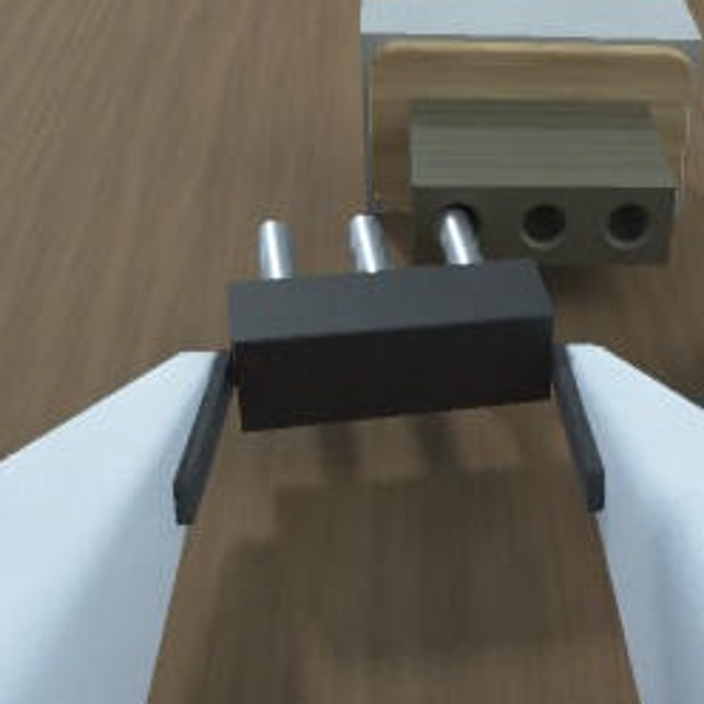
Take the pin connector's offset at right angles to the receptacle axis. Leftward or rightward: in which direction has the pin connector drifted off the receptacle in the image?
Leftward

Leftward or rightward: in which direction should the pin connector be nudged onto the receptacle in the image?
Rightward

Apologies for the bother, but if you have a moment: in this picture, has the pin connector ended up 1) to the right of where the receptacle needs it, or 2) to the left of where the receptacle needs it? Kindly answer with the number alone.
2

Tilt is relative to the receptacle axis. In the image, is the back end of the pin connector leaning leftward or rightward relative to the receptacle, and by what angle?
Rightward, 7.4°

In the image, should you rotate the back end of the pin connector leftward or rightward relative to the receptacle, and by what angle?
Leftward, 7.4°

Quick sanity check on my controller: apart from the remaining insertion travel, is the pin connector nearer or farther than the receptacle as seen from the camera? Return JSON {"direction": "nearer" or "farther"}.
{"direction": "nearer"}

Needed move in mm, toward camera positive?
-3 mm

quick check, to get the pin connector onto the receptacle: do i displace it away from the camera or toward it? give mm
away from the camera, 3 mm
